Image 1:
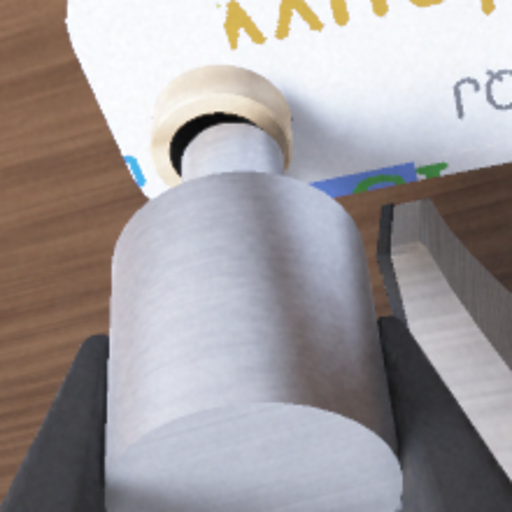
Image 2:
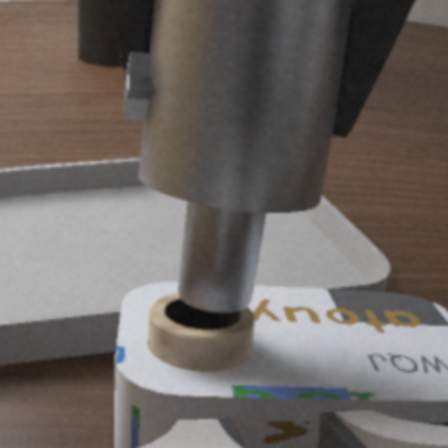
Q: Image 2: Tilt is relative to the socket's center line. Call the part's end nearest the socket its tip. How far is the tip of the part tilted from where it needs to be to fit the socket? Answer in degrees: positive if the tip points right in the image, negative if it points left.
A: -3°
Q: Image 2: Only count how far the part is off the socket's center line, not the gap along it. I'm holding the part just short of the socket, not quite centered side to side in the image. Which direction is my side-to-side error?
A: Rightward.
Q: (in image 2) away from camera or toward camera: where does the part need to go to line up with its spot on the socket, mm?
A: toward camera, 0.7 mm
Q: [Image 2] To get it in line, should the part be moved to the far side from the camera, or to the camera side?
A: To the camera side, 0.7 mm.
